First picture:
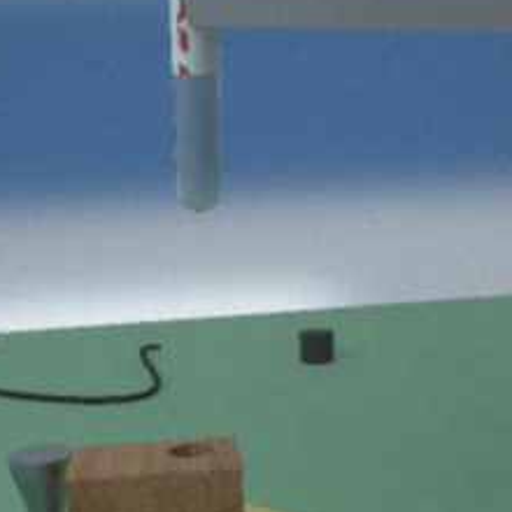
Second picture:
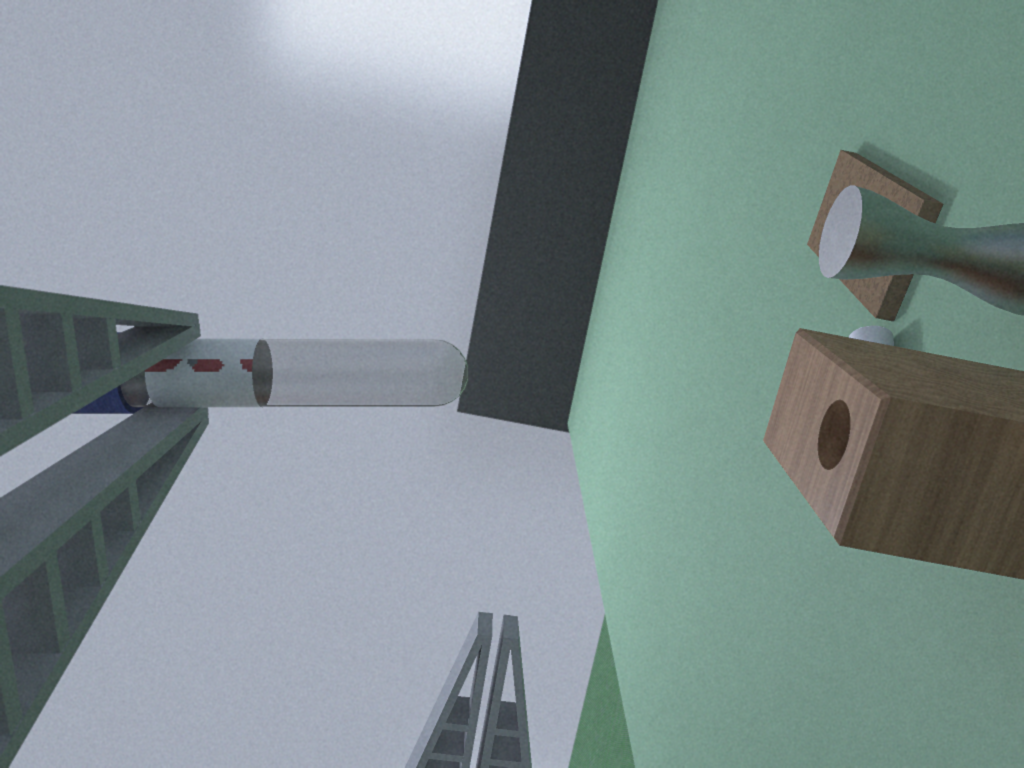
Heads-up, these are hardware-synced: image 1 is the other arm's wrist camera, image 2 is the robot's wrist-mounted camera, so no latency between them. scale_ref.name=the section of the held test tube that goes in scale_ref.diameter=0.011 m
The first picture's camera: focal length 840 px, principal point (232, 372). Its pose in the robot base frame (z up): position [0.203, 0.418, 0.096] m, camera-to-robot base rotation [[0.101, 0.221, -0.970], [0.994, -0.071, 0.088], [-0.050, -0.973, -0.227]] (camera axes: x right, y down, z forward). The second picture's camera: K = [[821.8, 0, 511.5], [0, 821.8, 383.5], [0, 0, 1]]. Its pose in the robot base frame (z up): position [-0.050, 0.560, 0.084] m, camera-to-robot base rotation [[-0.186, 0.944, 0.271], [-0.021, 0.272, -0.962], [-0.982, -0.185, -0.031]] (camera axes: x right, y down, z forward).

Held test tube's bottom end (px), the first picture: (199, 210)
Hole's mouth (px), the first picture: (190, 450)
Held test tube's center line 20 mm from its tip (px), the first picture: (197, 129)
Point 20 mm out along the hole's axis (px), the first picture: (186, 378)
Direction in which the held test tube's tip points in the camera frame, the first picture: [0.01, 0.92, 0.40]
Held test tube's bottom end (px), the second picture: (467, 372)
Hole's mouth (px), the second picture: (833, 434)
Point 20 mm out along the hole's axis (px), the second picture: (720, 413)
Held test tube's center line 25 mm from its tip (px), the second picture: (313, 372)
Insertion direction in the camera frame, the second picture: [0.98, 0.18, 0.03]
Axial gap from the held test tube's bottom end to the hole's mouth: 64 mm
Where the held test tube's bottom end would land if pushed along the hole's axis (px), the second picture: (847, 444)
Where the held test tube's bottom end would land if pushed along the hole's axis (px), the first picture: (213, 448)
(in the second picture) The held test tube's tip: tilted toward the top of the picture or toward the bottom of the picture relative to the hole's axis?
Up
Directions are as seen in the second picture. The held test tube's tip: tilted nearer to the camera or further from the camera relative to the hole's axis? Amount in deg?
2° nearer
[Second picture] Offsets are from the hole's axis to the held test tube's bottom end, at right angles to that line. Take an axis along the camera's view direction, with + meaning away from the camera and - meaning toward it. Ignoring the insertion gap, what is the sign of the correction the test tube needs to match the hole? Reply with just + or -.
+
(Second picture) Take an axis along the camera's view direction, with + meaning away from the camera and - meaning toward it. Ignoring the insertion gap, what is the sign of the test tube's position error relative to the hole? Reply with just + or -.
-
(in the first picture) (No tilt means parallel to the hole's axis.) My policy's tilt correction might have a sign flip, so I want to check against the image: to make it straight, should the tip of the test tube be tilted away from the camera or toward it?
The tip should be tilted toward the camera.
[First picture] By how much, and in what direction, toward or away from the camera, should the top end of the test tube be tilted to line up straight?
11° away from the camera
